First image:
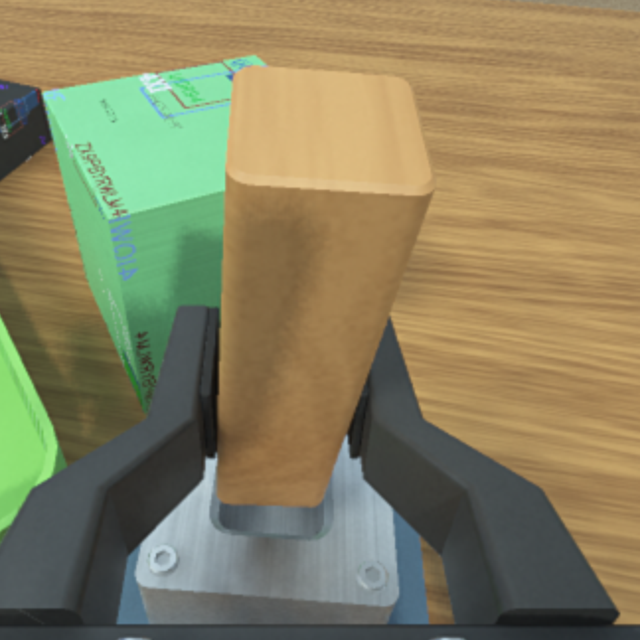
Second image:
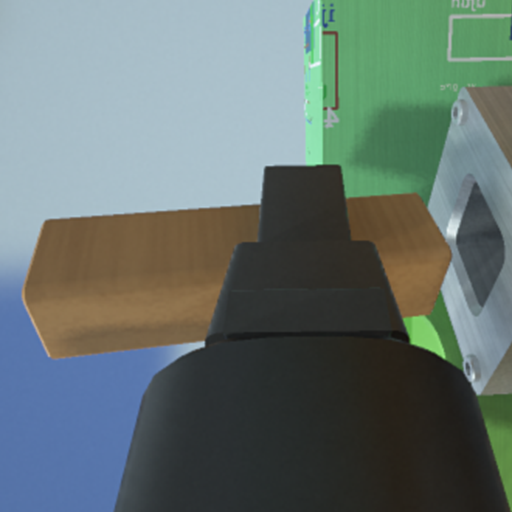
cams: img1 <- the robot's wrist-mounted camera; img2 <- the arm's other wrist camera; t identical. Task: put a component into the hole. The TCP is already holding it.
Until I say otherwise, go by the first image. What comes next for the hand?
Swing the component's back end 3° left and 7° farther from the camera, pivoting on its tip. Turn it 4° clockwise, as seen from its back end. Shift the component 1.1 mm right and 1.2 mm farther from the camera. Then push it straight in.
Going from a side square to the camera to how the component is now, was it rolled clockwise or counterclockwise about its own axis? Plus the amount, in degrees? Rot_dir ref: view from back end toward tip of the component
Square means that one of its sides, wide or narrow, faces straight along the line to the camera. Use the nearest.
9° counterclockwise
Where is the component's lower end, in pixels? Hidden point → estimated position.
(270,456)
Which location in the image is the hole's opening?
(273,480)
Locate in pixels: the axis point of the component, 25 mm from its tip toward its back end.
(280,398)
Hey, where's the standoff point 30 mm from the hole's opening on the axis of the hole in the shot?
(277,402)
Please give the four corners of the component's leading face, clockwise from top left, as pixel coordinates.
(224,412), (315,416), (319,505), (218,501)
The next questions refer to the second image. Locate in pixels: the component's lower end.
(424,252)
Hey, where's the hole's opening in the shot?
(471,244)
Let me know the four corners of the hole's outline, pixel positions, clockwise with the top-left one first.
(468,175), (503,250), (474,313), (447,240)
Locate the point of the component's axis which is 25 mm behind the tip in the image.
(325,262)
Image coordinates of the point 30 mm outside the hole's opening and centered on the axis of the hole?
(350,249)
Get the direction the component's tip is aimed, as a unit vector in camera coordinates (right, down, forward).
[0.98, -0.07, 0.17]
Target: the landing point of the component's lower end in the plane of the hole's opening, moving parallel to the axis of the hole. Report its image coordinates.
(471,251)
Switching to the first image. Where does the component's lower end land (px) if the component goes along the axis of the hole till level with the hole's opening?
(268,484)
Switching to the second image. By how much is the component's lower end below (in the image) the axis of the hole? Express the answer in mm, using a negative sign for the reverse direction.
1.6
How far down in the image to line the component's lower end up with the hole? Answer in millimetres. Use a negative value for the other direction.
-1.6
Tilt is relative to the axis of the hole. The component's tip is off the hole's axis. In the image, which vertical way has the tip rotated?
Up
